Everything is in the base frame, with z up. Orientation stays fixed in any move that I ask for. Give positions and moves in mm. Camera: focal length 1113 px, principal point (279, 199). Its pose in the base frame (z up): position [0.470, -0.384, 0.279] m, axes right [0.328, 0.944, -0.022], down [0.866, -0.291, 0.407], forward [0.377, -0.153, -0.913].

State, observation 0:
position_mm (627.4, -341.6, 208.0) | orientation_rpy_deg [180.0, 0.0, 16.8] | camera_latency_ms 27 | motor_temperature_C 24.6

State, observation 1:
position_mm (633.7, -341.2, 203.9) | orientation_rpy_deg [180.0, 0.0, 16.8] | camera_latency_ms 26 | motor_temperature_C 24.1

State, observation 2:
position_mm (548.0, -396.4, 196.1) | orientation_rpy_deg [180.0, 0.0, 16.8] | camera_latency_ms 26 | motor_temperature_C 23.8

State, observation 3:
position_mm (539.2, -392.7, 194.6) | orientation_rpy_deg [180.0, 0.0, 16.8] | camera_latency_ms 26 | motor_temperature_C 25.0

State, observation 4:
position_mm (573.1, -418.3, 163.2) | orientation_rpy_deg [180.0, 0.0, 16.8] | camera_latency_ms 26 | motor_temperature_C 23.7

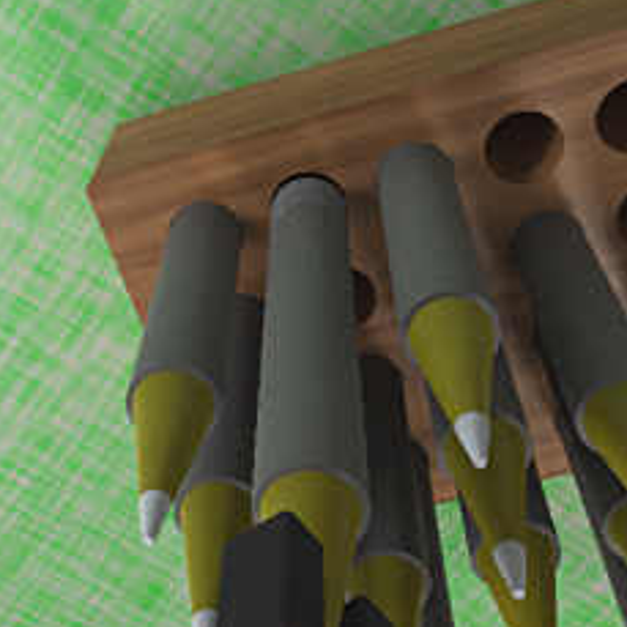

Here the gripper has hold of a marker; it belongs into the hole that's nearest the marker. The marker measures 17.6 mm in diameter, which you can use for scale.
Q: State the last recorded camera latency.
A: 26 ms

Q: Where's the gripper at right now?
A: (573.1, -418.3, 163.2)
